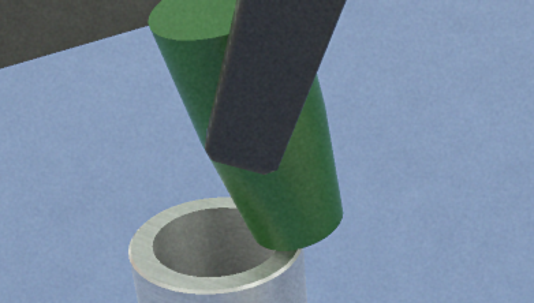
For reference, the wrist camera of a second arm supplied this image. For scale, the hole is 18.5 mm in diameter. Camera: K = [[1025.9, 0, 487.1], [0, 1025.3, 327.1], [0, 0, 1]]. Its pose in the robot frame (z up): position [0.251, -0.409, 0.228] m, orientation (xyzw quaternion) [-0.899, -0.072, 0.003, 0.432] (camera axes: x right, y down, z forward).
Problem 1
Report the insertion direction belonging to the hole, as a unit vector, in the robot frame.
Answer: [0.00, 0.00, -1.00]

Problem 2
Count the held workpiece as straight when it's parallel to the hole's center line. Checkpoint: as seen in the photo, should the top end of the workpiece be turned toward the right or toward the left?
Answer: right

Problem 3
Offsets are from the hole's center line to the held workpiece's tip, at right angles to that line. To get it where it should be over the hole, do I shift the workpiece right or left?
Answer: left

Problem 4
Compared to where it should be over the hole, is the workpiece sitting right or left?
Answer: right

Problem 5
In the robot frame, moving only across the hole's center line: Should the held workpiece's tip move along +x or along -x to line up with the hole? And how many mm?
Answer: -x, 11 mm

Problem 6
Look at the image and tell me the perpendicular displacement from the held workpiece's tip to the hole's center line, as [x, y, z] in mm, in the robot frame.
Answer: [-11.4, -4.0, 0.0]

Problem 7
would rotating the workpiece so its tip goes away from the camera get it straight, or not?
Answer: no

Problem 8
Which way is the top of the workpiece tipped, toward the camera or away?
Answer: toward
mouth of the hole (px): [216, 240]
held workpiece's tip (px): [297, 221]
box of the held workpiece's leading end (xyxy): [252, 193, 342, 250]
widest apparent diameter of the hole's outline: 127 px
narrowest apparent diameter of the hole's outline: 69 px
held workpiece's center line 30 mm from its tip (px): [234, 39]
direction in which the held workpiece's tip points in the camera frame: [0.15, 0.72, 0.68]
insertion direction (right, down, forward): [-0.06, 0.78, 0.63]
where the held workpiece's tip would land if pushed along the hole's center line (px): [298, 235]
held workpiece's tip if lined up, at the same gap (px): [215, 226]
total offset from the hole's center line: 12 mm
